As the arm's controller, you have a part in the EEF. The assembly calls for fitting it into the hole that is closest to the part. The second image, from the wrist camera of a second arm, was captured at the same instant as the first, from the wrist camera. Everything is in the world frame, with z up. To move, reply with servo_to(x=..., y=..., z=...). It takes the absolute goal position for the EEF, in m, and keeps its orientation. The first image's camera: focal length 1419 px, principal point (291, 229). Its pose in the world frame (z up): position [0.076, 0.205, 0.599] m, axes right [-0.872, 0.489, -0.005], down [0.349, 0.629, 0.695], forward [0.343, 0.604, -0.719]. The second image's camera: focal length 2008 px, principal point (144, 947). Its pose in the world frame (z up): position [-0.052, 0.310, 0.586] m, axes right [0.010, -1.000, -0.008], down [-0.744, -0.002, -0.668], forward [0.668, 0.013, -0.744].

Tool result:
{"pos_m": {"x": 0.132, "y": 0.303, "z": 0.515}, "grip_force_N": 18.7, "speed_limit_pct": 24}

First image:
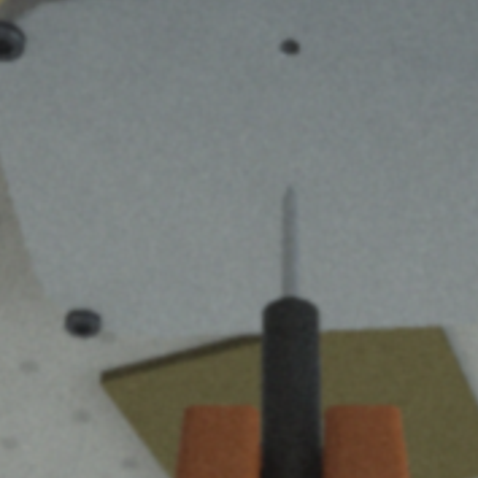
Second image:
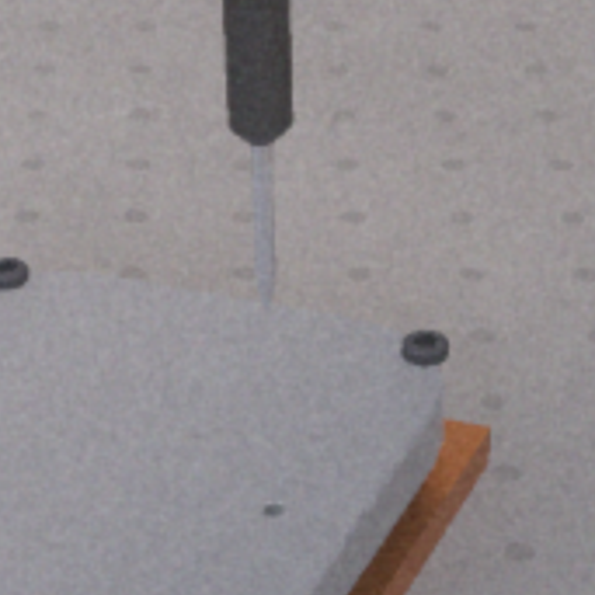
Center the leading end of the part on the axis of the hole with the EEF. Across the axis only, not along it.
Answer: servo_to(x=0.132, y=0.303, z=0.515)
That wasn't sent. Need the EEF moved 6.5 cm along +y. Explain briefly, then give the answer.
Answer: Now at {"x": 0.132, "y": 0.303, "z": 0.515}
Move by {"x": 0.000, "y": 0.065, "z": 0.000}
x: 0.132 + 0.000 = 0.132
y: 0.303 + 0.065 = 0.368
z: 0.515 + 0.000 = 0.515
Answer: servo_to(x=0.132, y=0.368, z=0.515)
